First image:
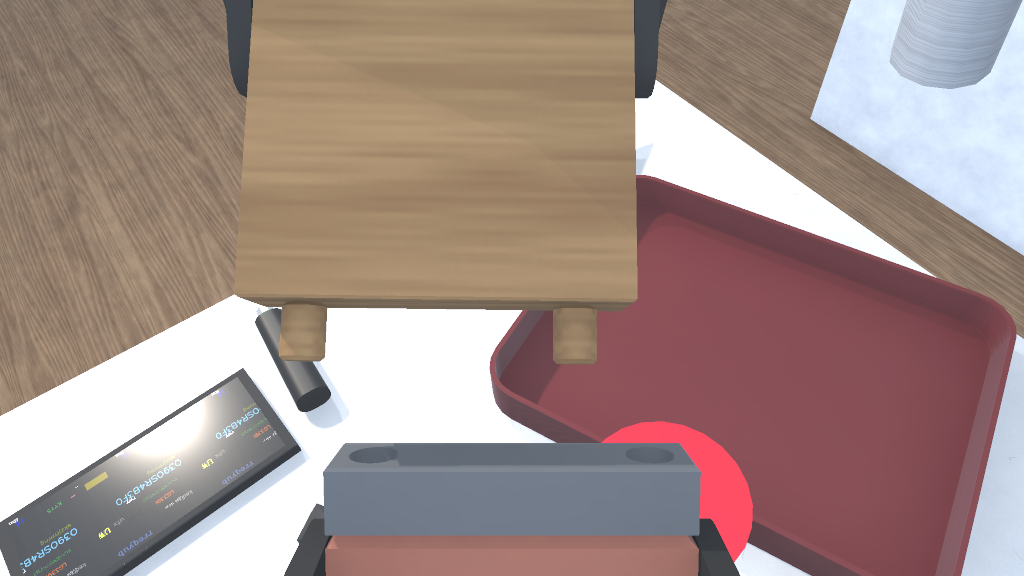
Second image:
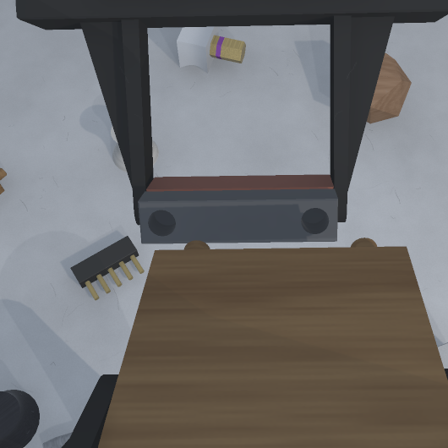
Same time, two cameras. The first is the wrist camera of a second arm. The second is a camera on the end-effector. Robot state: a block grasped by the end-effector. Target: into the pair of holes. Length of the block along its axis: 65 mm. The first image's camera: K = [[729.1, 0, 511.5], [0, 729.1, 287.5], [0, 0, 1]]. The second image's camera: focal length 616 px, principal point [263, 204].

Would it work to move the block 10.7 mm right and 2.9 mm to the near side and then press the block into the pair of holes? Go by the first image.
Not yet. Tilt the block's back end 14° to the near side, pivoting on its leading end. Then make that move, and slide it straight in.

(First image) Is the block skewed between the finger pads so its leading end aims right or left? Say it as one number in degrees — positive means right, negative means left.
-1
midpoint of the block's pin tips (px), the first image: [438, 362]
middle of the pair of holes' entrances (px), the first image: [511, 454]
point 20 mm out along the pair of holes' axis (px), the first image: [511, 319]
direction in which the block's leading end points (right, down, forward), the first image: [-0.01, 0.99, -0.14]
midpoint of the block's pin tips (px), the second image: [280, 248]
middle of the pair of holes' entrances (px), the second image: [238, 222]
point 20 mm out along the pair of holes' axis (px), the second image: [233, 250]
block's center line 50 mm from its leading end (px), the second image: [281, 415]
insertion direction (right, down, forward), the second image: [0.01, -0.30, 0.95]
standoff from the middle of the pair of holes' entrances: 13.3 mm
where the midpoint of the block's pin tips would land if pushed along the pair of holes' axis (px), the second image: [279, 229]
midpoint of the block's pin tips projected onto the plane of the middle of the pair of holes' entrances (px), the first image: [439, 449]

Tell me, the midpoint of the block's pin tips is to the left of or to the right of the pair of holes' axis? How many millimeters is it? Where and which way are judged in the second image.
right, 11.0 mm
